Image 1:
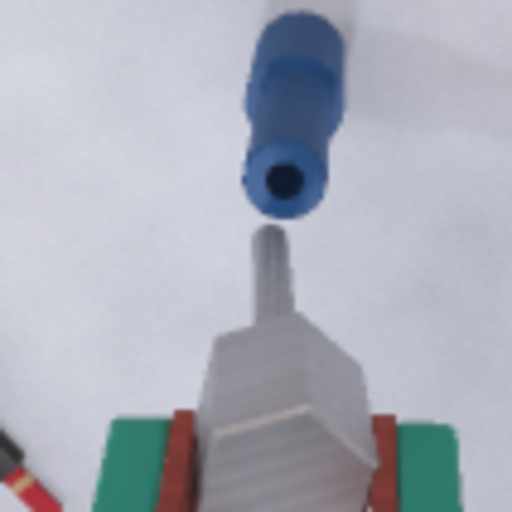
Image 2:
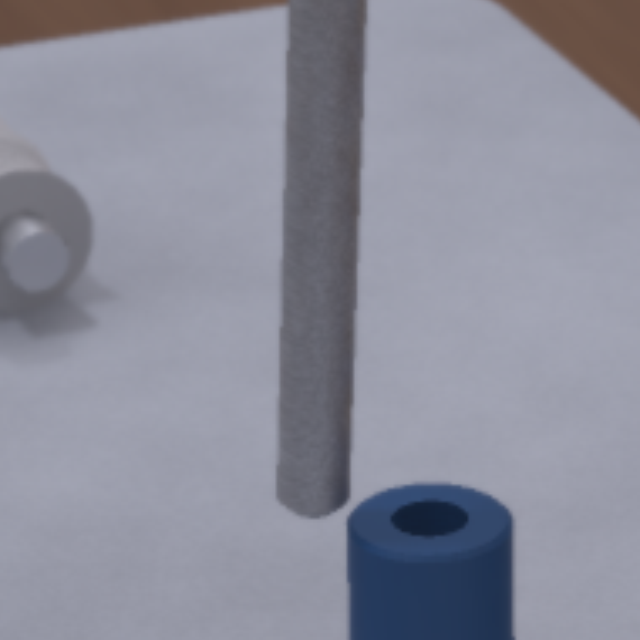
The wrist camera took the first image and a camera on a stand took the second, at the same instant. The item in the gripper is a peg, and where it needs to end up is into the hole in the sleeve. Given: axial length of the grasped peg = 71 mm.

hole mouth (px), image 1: (284, 180)
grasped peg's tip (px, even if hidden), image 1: (270, 239)
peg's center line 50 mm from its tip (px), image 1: (279, 399)
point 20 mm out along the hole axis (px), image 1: (277, 236)
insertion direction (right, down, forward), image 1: [-0.01, -0.34, 0.94]
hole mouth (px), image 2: (429, 518)
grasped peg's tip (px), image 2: (312, 505)
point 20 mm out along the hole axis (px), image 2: (425, 247)
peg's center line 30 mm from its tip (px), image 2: (324, 98)
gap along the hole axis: 0.16 cm
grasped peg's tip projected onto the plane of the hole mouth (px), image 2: (313, 526)
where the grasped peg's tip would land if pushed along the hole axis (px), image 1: (270, 234)

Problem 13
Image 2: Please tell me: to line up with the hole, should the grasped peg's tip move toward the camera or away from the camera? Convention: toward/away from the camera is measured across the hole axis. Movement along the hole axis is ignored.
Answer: away

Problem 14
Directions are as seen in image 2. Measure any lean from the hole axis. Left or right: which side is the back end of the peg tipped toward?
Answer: Right

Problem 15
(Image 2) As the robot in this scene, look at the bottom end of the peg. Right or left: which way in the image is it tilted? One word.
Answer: left

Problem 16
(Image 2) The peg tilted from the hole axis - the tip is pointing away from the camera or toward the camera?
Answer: away

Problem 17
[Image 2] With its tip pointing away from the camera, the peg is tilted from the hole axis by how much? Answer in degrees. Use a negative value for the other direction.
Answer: 3

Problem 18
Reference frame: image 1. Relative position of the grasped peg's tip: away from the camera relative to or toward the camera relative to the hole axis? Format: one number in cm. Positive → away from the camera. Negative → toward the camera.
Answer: 0.79

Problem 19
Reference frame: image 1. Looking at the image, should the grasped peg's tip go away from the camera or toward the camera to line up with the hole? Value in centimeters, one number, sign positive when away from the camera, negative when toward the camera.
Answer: -0.79

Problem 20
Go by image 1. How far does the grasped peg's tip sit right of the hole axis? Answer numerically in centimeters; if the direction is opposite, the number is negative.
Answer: -0.09

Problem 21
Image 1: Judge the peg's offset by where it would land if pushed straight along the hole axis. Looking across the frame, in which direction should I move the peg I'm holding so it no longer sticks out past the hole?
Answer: To the right.
